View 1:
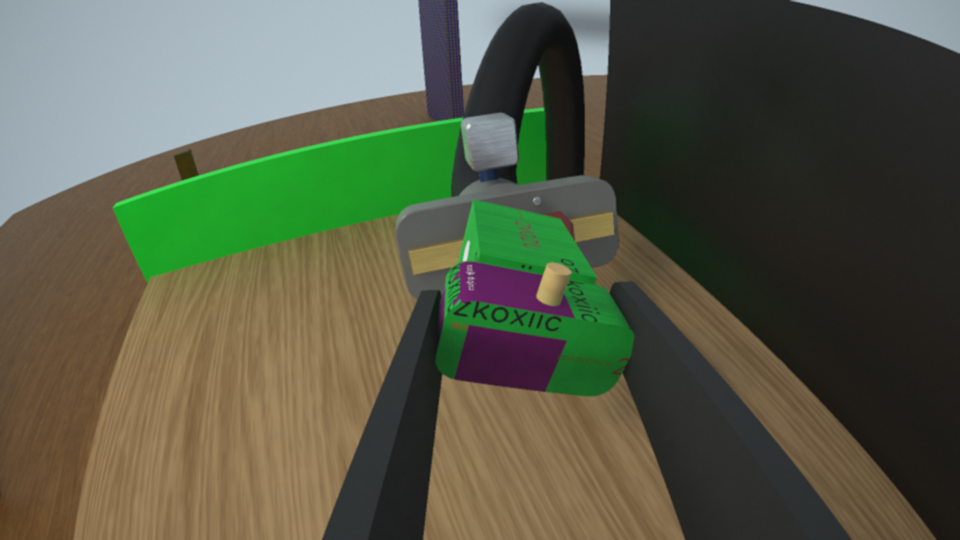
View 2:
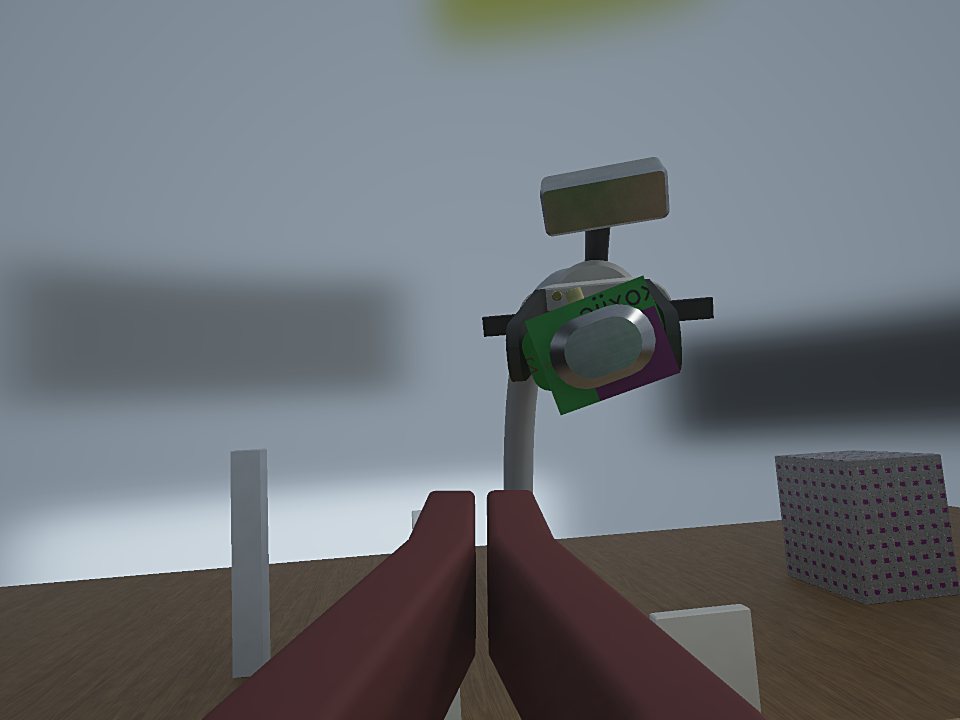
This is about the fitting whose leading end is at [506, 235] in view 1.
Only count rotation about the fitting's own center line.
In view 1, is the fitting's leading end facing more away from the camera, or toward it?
away
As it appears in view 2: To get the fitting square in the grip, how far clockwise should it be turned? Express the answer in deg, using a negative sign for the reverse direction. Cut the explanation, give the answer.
16
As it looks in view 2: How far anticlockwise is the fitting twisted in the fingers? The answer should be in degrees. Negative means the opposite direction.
16
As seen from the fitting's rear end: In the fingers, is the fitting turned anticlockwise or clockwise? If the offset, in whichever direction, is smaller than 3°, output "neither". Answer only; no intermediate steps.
clockwise
